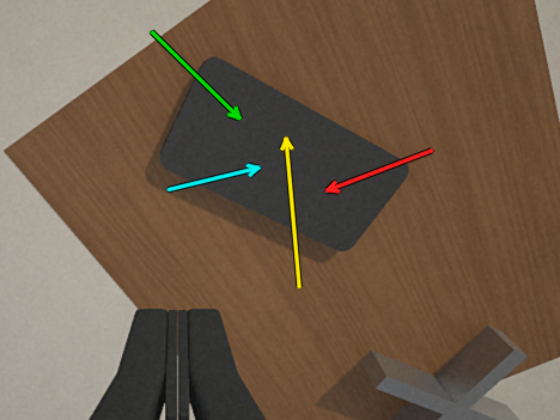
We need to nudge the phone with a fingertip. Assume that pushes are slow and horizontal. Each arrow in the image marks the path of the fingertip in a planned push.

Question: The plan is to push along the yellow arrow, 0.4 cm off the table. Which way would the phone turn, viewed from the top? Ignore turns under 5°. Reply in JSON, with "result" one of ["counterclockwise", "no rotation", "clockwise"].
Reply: {"result": "counterclockwise"}
